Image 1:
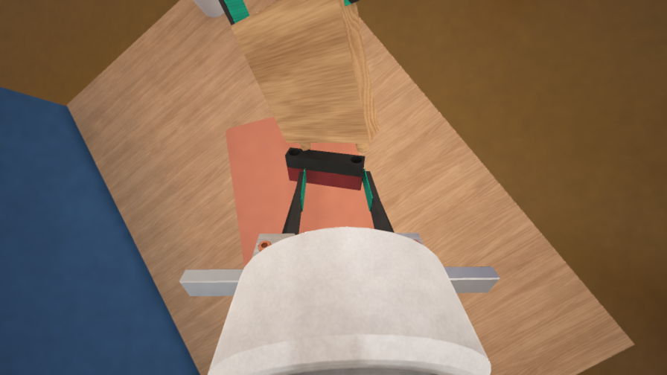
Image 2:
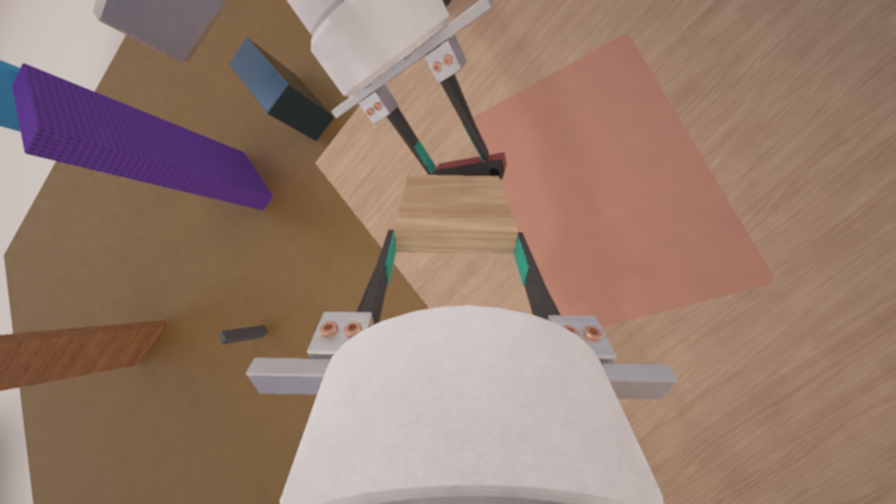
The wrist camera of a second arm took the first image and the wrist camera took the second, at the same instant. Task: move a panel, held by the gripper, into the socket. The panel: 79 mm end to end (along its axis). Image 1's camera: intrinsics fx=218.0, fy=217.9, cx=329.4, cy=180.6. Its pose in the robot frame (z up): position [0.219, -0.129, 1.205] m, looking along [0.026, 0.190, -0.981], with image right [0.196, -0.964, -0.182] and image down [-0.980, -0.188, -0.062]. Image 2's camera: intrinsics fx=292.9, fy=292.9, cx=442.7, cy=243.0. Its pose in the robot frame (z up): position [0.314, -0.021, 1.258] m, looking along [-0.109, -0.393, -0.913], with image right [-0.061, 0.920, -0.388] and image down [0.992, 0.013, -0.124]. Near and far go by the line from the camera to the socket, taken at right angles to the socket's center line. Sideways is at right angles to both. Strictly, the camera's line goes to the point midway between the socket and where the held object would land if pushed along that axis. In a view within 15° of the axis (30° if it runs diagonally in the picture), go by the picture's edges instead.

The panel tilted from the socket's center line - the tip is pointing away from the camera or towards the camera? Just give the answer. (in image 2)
away
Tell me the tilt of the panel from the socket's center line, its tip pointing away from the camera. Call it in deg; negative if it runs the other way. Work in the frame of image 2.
11
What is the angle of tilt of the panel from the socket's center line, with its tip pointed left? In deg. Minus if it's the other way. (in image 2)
13
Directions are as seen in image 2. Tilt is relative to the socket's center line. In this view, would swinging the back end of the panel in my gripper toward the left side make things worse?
No
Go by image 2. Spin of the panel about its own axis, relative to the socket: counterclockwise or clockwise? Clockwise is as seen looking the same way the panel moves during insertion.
clockwise
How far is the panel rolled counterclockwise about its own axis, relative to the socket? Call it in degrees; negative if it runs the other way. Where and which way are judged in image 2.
-17
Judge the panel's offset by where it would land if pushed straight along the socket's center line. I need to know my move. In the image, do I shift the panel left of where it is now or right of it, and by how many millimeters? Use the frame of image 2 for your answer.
Right of it, 7.1 mm
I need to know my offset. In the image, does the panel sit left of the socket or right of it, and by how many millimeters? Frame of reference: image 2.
Left of it, 7.1 mm
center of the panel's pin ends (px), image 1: x=332, y=149
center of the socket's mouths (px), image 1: x=324, y=155
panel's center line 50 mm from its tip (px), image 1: x=305, y=69
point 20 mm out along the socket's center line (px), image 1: x=323, y=130
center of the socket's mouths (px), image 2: x=464, y=177
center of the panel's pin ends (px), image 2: x=452, y=179
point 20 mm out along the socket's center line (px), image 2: x=458, y=190
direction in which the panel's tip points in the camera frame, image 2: [0.01, -0.59, 0.81]
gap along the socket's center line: 8.7 mm
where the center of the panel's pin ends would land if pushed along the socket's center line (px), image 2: x=455, y=174
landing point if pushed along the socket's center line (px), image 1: x=332, y=159
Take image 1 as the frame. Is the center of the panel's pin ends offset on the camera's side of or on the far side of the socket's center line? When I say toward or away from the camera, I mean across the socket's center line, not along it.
camera's side
